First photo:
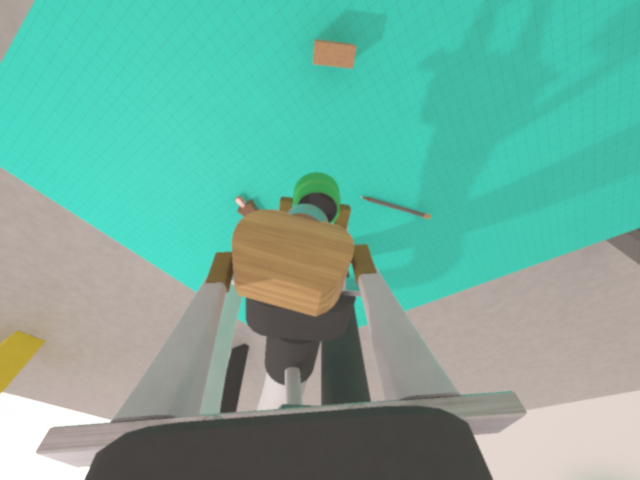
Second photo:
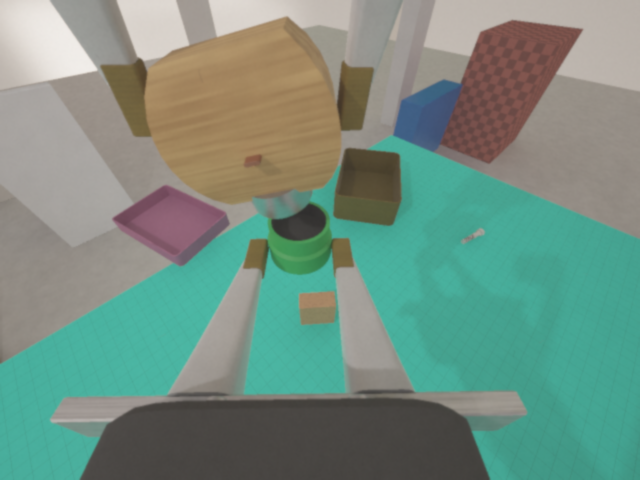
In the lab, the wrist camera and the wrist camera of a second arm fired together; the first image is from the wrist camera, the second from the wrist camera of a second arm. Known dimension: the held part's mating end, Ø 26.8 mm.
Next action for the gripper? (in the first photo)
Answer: Tilt the held part's tail end 12 deg right, pivoting on its tip. Shift the held part 6.0 mm right and 0.5 mm farther from the camera. Then push it straight in.
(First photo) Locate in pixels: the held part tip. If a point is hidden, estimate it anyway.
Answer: (307, 221)
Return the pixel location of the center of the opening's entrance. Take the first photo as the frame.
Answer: (316, 210)
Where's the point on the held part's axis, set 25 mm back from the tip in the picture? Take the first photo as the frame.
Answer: (296, 247)
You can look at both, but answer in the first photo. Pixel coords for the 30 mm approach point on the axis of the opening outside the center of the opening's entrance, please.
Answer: (317, 239)
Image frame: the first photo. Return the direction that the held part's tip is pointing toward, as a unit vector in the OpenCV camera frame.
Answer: [0.21, -0.59, 0.78]
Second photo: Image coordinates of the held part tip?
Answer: (283, 198)
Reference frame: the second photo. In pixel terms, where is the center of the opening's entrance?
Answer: (298, 220)
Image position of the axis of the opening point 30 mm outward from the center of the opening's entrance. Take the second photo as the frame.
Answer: (295, 166)
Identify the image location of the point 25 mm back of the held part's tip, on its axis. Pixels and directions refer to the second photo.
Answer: (263, 147)
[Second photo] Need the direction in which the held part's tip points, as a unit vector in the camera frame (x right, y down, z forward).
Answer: [0.22, 0.64, 0.73]
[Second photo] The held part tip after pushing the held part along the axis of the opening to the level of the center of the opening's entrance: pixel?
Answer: (286, 220)
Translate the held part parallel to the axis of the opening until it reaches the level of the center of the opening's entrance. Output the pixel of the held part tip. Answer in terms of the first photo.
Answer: (307, 209)
